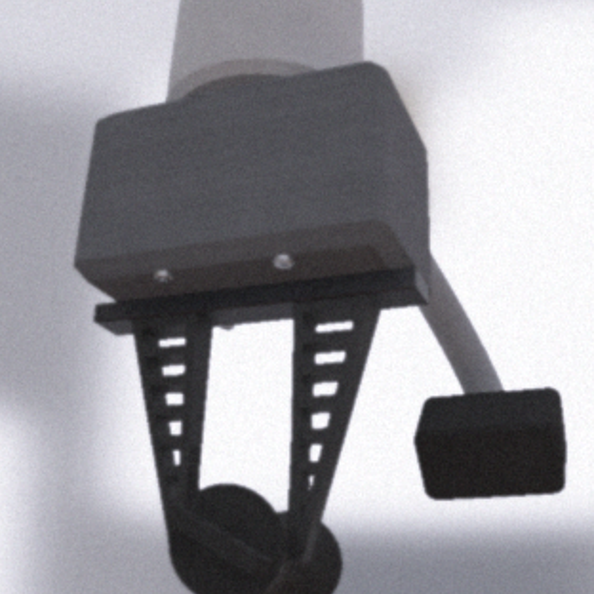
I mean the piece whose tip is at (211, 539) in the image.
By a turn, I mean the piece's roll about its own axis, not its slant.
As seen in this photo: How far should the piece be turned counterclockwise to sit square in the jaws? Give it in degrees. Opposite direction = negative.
28
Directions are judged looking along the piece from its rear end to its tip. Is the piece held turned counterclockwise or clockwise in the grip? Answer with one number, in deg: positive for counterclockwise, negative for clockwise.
28
